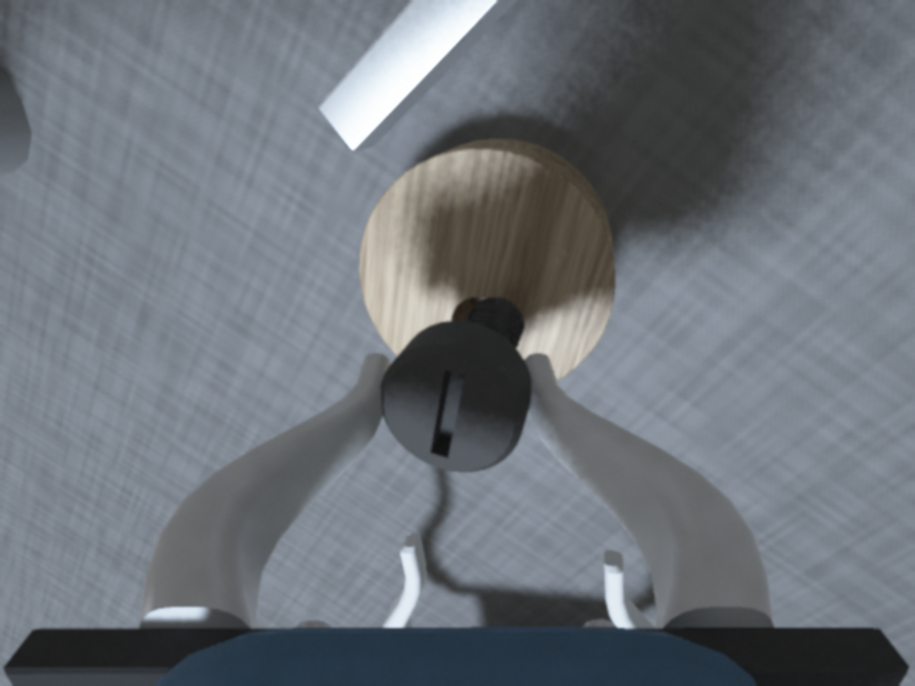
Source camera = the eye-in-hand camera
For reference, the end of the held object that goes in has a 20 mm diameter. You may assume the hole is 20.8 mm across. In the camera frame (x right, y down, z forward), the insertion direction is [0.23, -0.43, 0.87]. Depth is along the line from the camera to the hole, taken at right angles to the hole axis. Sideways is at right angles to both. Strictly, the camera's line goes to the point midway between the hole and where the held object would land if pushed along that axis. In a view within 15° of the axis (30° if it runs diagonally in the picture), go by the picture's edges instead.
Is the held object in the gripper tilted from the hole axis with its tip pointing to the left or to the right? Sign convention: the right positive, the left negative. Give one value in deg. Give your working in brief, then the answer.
Tip at (497, 322)
50 mm back along its center line: (457, 396)
If it were straight, that would be at (465, 396)
The difference has a component of 8.1 px to the left
At about 3.78 px/mm, that's 8.1 / 3.78 = 2.1 mm
Its tail end leans asin(2.1 / 50) = 2° that way, so its tip points to the right
So: 2

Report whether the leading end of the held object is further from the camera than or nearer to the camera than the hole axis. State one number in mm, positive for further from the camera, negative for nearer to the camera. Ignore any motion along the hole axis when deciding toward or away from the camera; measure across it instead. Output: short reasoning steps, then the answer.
Tip at (497, 322), hole at (478, 323)
Gap along the axis ≈ 5.5 mm
Pushed straight in, it lands at (499, 316)
Its miss has a component of 15.6 px nearer to the camera
Scale that way ≈ 2.51 px/mm
Offset = 15.6 / 2.51 = 6.2 mm
So: -6.2

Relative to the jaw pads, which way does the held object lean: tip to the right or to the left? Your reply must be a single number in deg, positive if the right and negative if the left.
16

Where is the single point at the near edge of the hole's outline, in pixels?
(489, 299)

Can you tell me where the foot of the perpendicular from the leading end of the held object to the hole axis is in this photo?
(475, 330)
